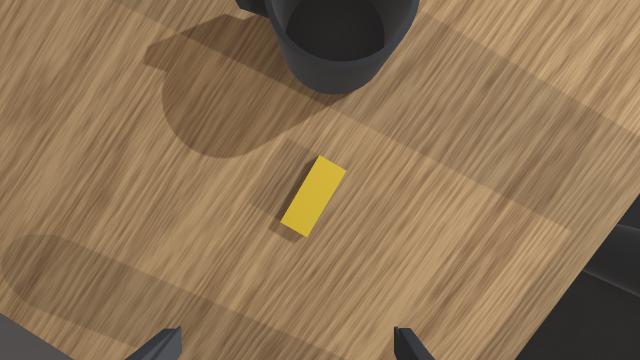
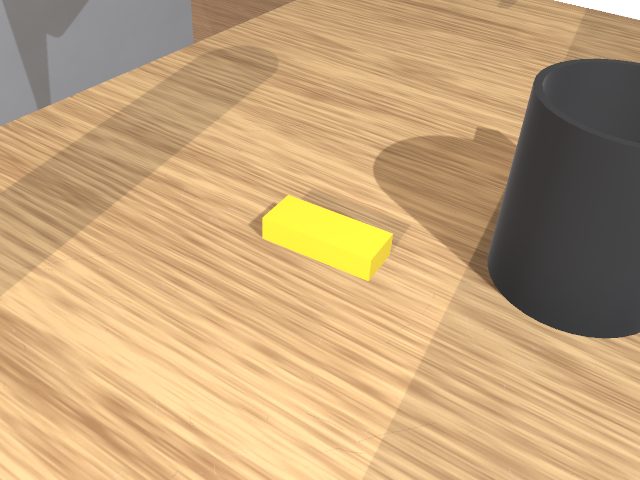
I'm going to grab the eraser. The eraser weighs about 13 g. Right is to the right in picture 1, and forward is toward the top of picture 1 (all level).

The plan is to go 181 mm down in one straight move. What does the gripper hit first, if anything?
The table
